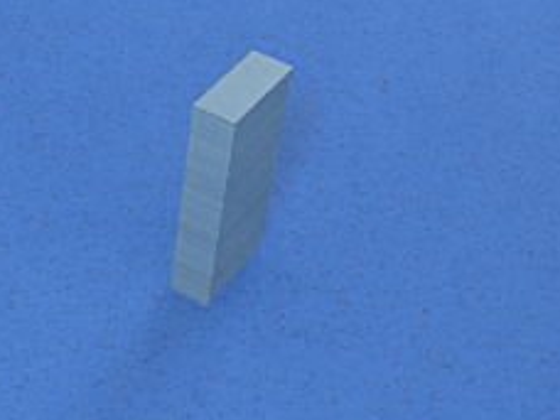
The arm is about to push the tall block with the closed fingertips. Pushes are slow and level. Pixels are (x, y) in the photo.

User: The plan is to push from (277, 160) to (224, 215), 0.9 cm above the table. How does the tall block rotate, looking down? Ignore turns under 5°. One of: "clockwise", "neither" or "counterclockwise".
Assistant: counterclockwise
